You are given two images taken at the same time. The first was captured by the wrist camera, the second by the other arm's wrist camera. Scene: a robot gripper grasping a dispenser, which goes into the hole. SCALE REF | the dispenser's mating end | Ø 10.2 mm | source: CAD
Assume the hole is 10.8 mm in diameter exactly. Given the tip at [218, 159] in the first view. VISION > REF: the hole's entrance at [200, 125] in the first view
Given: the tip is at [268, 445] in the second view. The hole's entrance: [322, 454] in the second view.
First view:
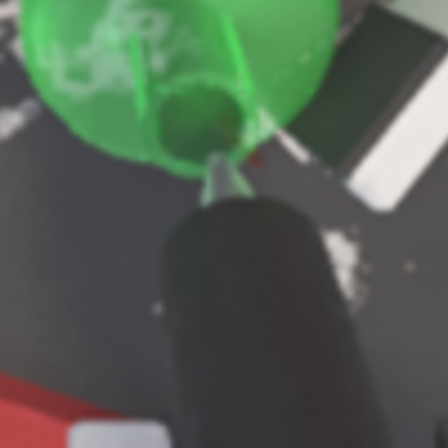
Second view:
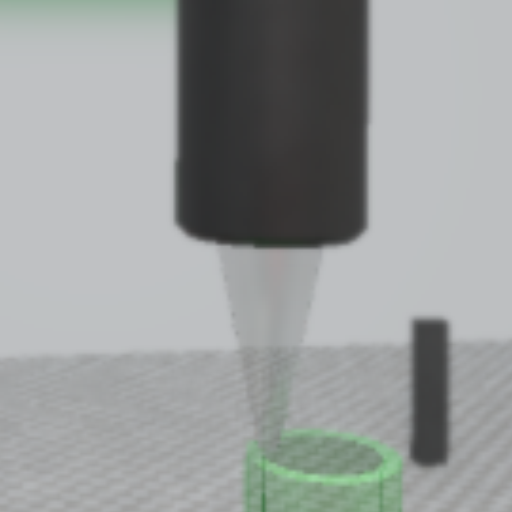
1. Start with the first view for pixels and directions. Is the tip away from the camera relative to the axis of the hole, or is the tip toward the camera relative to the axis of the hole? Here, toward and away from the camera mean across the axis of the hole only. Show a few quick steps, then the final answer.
The first view: tip at [218, 159], hole at [200, 125]
The second view: tip at [268, 445], hole at [322, 454]
Let g be the gap along the axis, d the offset away from the first view's camera, and s the offset to the right in the first view
s ≈ 1.1 mm
In the first view it looks 4.3 mm out along the axis: 0.51 g + 0.86 d - 0.01 s = 4.3
In the second view it looks 0.4 mm out along the axis: 0.94 g + 0.12 d - 0.3 s = 0.4
Solving: g = 0.1 mm, d = 4.9 mm
Answer: Away
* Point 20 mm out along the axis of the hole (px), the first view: [223, 226]
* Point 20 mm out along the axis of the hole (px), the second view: [324, 237]
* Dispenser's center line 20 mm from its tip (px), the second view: [269, 232]
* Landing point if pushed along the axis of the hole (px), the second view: [268, 447]
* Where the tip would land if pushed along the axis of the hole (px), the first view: [218, 159]

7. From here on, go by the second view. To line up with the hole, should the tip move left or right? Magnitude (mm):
4.9 mm right
